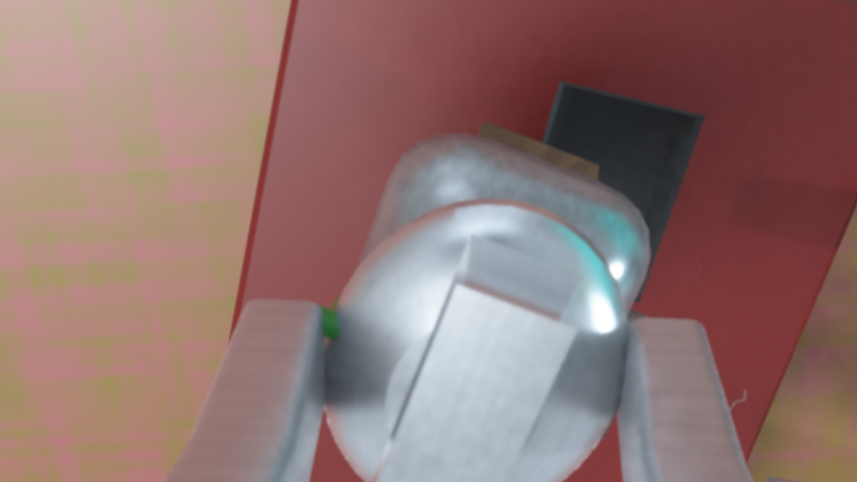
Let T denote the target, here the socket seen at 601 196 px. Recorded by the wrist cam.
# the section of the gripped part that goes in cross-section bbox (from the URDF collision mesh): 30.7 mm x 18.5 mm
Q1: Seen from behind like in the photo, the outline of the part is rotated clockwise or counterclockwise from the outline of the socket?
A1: clockwise

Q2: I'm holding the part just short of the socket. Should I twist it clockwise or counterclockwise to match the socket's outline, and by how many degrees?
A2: Counterclockwise, 6 degrees.

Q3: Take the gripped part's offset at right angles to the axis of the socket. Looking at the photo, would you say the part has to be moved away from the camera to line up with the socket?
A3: Yes

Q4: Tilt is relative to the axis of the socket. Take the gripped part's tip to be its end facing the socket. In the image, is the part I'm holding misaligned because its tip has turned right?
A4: Yes

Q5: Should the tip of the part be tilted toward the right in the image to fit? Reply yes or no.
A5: no

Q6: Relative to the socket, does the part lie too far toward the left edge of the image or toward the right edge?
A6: It lies too far toward the left edge.

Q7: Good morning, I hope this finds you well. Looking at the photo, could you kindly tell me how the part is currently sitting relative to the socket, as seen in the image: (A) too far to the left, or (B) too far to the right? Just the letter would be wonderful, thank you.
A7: A

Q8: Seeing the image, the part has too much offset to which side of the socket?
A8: The left

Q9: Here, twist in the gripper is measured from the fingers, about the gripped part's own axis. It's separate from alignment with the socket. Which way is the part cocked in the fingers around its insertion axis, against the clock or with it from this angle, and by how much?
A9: With the clock, 17°

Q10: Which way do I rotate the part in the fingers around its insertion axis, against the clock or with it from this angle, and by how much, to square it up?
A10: Against the clock, 17°
